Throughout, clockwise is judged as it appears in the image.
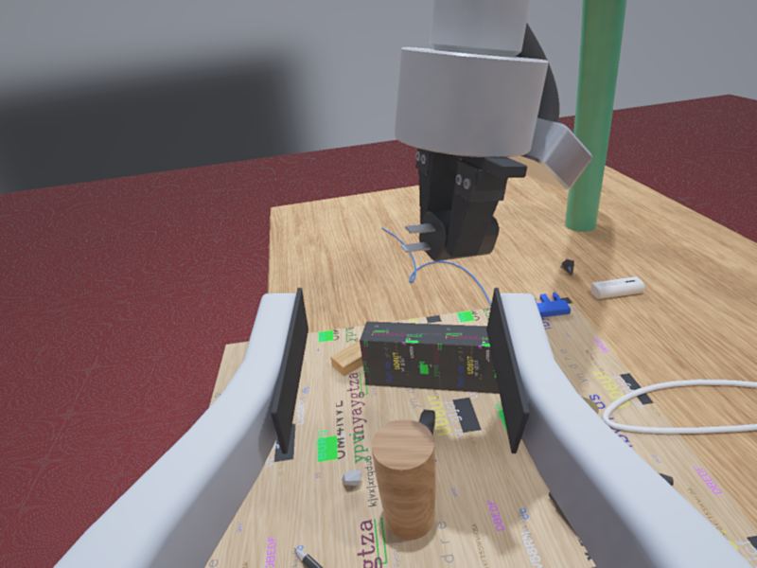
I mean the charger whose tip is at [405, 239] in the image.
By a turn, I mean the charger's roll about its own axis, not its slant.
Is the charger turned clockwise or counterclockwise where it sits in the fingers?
clockwise
